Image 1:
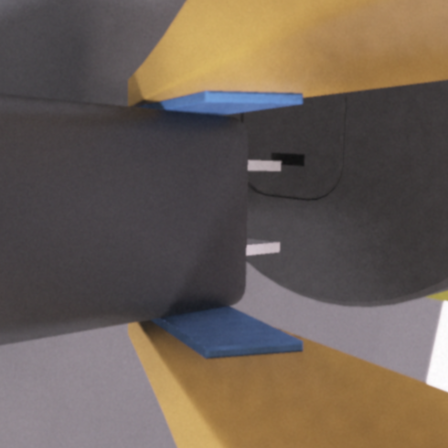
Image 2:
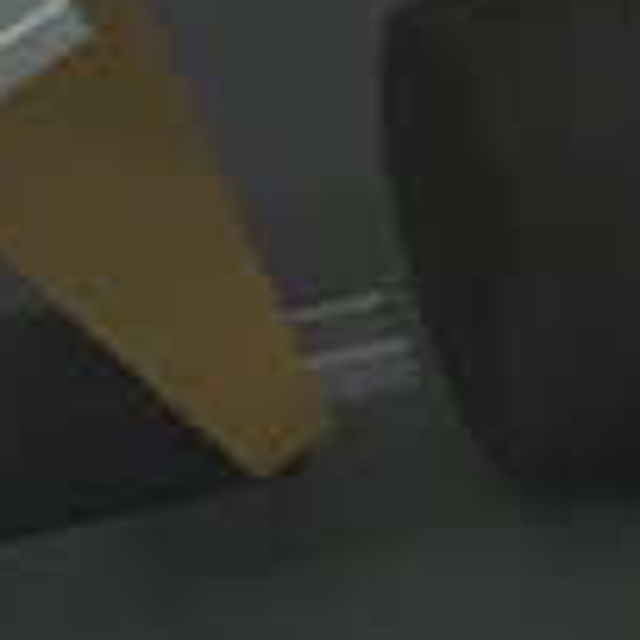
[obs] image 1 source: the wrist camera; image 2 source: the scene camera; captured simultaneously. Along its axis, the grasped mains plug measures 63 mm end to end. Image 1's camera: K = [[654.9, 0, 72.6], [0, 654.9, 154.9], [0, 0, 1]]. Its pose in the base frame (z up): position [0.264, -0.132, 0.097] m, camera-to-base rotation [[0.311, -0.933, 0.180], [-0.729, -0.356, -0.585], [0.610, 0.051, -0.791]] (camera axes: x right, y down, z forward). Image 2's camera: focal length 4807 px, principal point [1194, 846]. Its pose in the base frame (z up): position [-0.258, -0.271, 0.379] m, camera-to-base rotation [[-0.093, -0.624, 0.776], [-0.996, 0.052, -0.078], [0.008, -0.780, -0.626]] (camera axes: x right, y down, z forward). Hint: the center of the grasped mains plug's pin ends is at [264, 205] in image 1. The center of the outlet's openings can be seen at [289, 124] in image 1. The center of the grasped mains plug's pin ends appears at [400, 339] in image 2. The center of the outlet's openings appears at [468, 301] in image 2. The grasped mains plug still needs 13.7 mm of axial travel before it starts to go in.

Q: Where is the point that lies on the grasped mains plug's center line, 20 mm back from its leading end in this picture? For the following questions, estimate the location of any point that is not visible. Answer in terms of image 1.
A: [178, 207]
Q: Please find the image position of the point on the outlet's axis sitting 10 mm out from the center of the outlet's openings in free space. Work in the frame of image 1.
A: [254, 122]
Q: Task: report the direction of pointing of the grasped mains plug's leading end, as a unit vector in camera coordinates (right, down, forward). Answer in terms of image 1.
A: [0.79, 0.03, 0.61]
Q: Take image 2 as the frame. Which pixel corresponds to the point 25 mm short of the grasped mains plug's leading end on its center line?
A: [215, 381]
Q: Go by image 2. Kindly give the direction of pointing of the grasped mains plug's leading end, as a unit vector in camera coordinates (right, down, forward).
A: [0.91, -0.25, 0.33]
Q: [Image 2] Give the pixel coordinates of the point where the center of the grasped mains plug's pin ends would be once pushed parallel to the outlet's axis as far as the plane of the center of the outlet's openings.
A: [498, 315]
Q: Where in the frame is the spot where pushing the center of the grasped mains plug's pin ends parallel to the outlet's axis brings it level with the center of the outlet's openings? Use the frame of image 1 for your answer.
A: [313, 201]
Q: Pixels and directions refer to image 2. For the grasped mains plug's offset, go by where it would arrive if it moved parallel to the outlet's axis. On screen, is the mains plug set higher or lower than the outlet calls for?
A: lower
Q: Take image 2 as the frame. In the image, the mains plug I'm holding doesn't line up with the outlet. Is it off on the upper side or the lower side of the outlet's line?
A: lower
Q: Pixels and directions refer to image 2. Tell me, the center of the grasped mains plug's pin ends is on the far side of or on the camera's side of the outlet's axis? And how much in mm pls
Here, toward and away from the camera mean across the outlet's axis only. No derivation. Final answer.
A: 14.3 mm to the camera's side
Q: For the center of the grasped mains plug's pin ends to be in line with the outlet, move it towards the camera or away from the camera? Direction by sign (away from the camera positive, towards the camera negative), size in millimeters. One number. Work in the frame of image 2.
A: 14.3
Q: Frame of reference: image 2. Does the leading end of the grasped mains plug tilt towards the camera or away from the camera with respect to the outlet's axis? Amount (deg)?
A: 1° towards
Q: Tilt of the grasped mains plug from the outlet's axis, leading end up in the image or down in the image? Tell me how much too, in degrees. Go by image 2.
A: 1° down
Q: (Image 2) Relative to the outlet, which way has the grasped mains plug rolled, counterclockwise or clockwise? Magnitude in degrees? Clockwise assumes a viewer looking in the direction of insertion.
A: 3° counterclockwise
